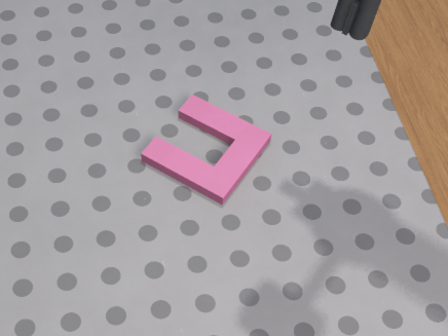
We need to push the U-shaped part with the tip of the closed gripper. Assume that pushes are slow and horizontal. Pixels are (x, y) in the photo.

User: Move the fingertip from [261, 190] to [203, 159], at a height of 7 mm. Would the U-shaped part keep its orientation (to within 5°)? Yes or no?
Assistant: No

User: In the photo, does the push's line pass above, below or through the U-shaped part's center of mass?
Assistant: Below it

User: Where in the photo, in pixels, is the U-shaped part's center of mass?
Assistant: [211, 150]
